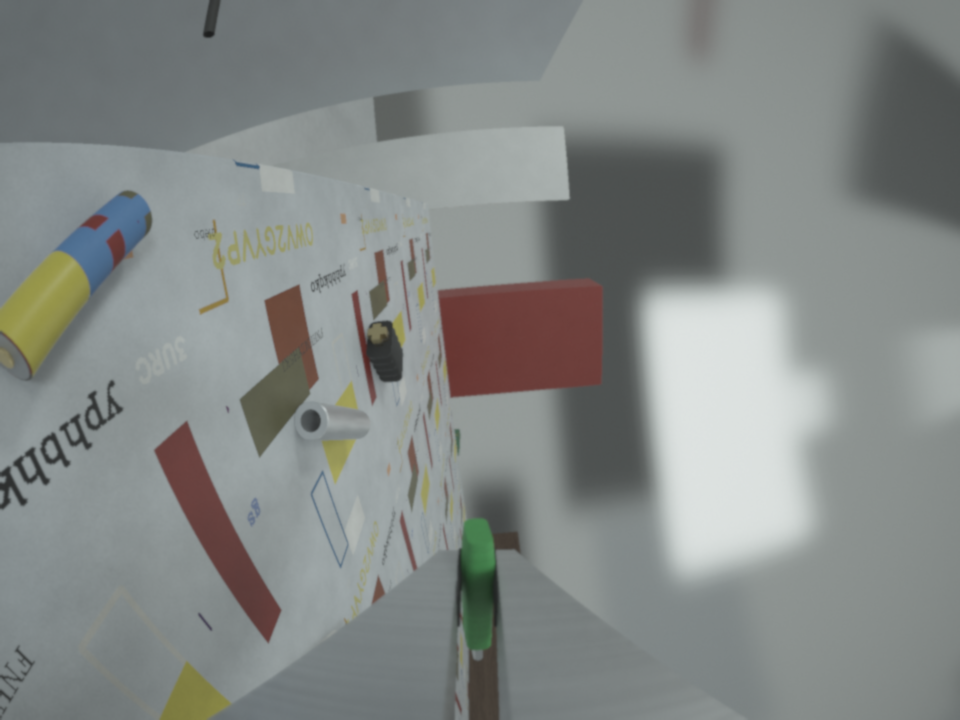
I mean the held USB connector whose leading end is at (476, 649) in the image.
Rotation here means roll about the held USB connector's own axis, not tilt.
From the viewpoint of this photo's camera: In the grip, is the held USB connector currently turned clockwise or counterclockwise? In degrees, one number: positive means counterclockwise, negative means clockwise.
9.5
